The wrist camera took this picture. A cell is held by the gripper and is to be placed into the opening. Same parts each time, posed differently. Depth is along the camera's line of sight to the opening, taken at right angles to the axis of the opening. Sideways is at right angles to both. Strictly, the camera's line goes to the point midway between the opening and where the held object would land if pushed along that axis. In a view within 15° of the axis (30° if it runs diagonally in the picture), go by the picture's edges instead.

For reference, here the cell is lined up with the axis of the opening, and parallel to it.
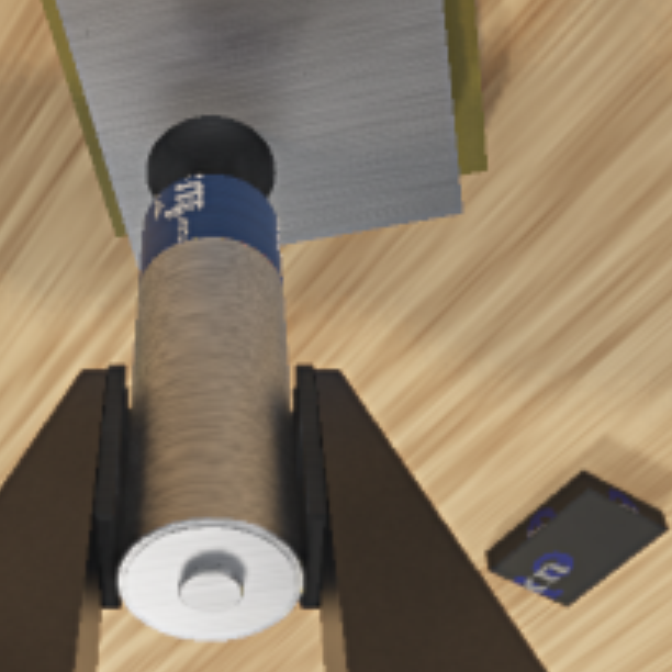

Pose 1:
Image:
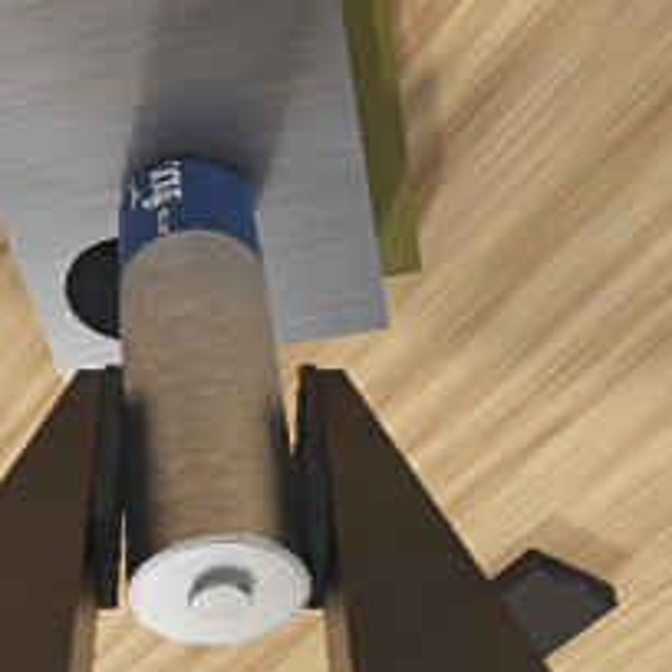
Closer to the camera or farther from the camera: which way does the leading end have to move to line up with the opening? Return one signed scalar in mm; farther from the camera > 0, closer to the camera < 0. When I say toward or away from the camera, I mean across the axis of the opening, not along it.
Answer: 16.0

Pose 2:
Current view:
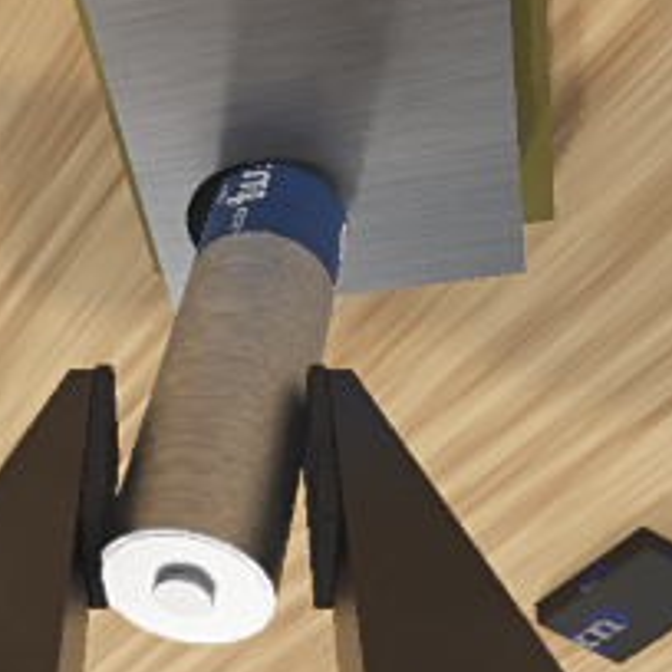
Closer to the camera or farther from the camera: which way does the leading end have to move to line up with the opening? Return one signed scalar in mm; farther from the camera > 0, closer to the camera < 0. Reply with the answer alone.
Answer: 1.5

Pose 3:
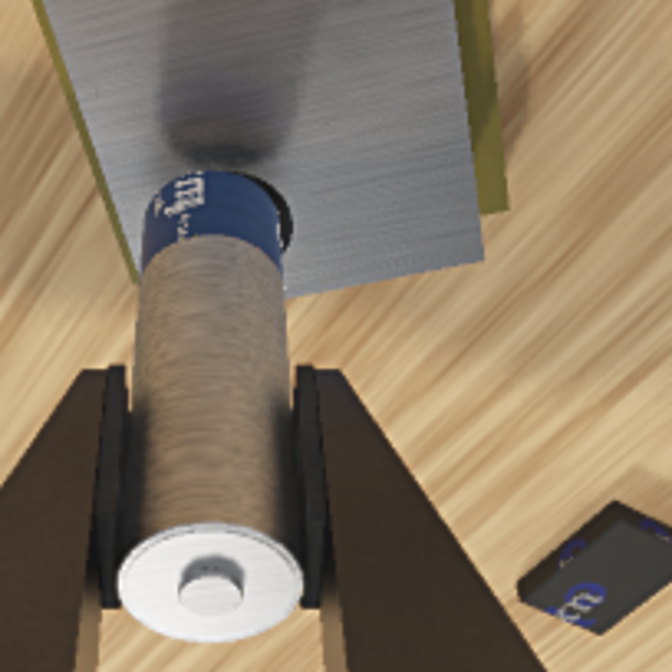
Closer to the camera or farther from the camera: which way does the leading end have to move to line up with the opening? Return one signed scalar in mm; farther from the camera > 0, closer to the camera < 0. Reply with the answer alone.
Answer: 5.8

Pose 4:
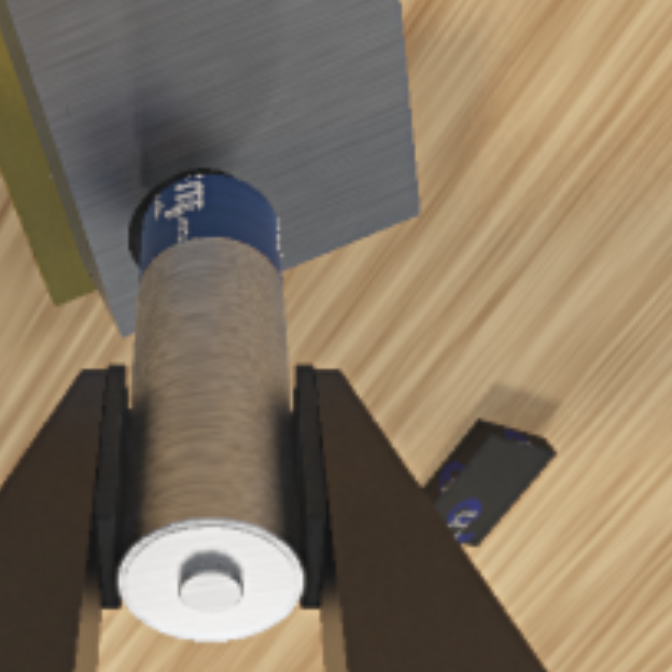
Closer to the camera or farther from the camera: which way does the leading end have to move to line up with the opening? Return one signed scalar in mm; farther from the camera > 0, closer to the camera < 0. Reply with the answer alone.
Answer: 3.5

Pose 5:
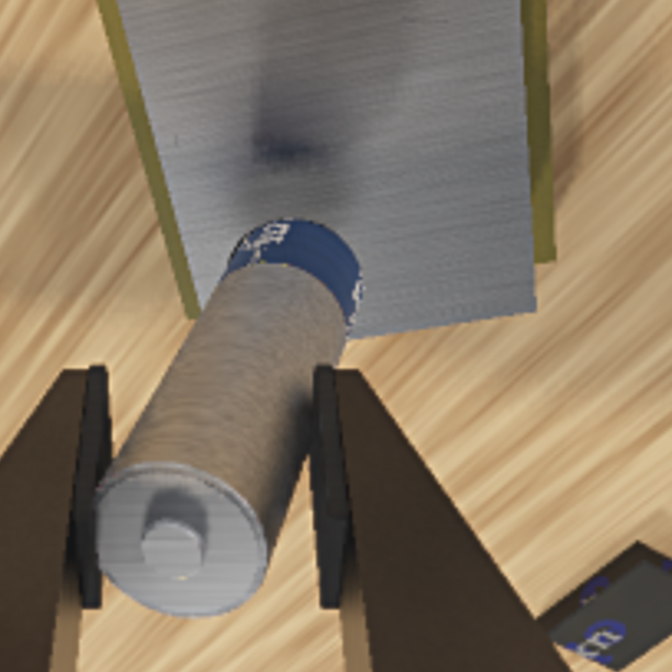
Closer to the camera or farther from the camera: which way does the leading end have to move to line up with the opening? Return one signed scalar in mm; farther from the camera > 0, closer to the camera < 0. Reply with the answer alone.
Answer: 6.8
